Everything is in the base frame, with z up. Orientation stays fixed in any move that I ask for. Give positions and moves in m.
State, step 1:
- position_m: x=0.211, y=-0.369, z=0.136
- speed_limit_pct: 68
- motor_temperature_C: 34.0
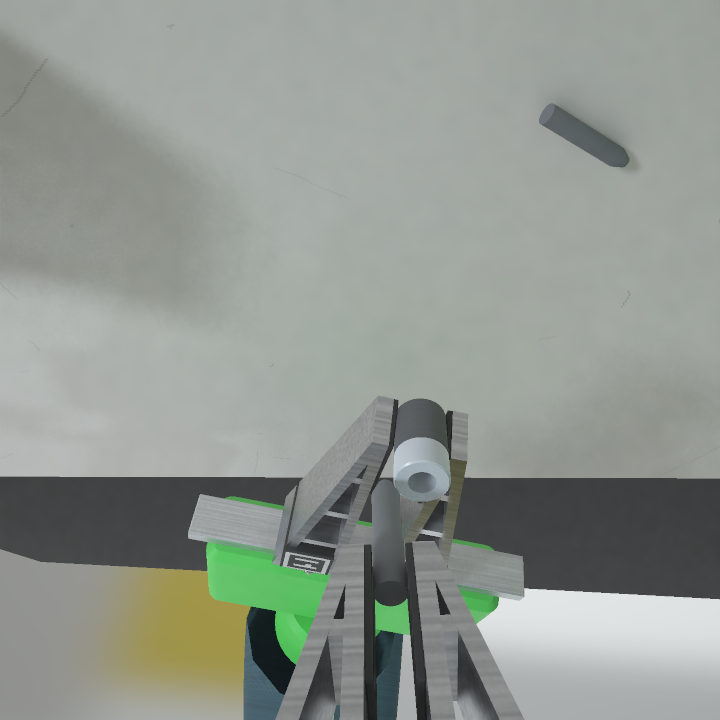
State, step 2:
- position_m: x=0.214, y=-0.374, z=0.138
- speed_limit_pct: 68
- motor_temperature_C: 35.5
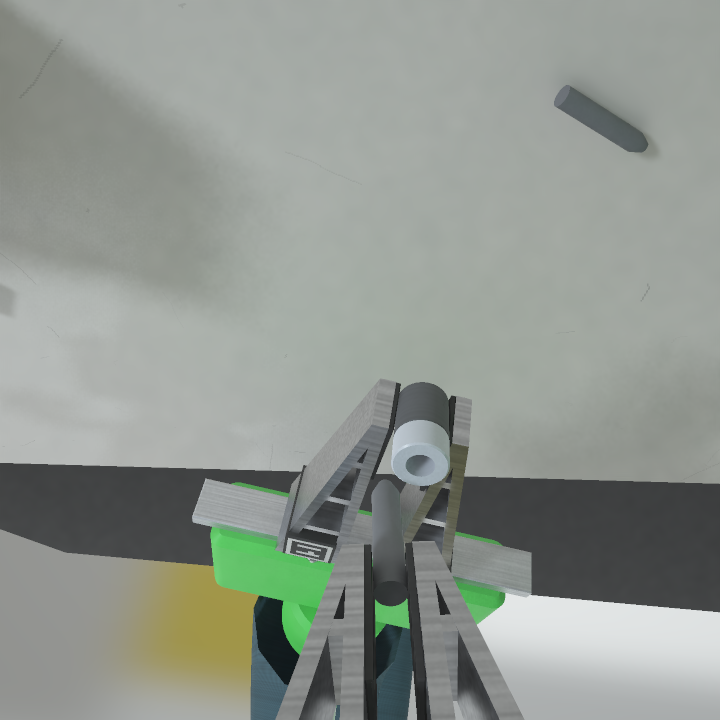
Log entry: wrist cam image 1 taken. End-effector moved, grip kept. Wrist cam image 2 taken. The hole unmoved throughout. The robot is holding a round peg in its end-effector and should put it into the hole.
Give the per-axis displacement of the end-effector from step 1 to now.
x=0.003, y=-0.005, z=0.002
